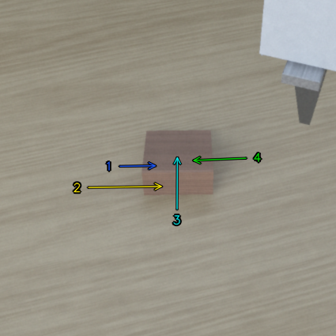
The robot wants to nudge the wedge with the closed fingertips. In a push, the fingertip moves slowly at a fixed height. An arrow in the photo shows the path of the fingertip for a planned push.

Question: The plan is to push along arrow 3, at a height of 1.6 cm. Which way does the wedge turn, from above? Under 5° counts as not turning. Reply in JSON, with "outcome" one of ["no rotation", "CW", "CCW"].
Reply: {"outcome": "no rotation"}
